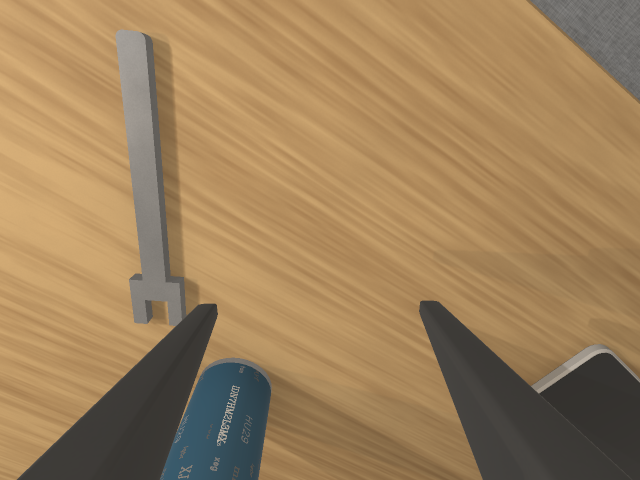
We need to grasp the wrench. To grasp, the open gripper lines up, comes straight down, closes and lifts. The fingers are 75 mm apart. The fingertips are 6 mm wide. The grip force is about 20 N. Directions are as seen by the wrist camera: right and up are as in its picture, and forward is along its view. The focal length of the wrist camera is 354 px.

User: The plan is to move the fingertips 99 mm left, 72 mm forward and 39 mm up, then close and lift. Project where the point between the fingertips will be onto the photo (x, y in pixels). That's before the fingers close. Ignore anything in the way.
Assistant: [146, 215]

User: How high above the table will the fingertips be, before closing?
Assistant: 5 mm

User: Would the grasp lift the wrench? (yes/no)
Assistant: yes

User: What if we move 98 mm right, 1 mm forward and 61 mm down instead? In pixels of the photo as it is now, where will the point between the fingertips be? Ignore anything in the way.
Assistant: [581, 472]

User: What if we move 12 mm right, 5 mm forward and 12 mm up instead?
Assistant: [350, 275]
